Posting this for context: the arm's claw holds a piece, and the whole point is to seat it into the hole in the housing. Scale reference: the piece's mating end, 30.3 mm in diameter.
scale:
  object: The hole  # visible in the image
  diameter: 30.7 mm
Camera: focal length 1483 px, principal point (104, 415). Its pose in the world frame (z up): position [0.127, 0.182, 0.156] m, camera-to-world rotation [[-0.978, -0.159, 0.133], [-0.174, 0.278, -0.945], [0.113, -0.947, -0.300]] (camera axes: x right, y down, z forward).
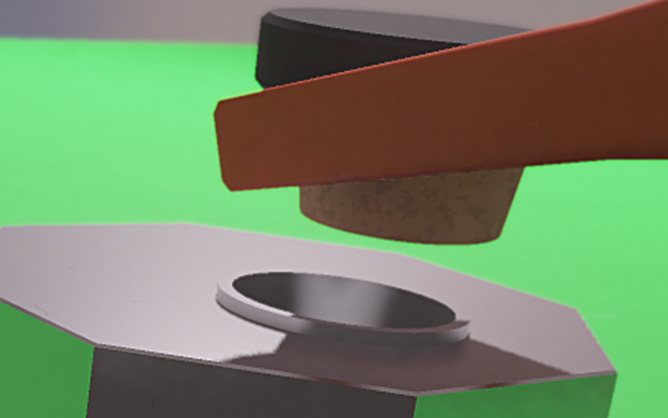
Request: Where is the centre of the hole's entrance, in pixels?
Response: (343, 298)
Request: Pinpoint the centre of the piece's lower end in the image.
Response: (399, 221)
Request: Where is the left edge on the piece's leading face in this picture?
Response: (299, 208)
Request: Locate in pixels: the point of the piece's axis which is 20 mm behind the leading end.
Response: (423, 66)
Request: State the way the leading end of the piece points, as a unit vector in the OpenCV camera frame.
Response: [-0.09, 0.94, 0.34]
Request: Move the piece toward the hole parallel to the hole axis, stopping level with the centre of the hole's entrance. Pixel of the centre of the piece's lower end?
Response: (383, 310)
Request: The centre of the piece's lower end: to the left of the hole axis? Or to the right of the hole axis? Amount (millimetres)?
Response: Right, 5.6 mm
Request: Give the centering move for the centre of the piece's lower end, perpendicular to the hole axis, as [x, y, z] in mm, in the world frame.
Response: [5.5, -3.8, 0.0]
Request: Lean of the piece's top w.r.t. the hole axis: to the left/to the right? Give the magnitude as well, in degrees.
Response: Left, 1.0°
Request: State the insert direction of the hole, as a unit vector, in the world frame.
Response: [0.00, 0.00, -1.00]
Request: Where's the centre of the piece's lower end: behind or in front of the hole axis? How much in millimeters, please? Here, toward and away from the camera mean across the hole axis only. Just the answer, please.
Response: In front, 3.7 mm
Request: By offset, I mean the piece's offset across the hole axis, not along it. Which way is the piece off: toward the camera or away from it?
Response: Toward the camera, 3.7 mm.
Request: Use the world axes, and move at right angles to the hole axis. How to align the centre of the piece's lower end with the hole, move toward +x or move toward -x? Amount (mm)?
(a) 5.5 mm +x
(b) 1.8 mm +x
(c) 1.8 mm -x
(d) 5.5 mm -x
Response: a
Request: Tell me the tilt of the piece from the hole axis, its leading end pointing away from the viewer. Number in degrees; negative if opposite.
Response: 2.6
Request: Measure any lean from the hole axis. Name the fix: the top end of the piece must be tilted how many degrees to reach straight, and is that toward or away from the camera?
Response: 2.6 degrees away from the camera
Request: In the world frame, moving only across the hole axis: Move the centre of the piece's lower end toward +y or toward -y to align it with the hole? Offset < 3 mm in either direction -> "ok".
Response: -y
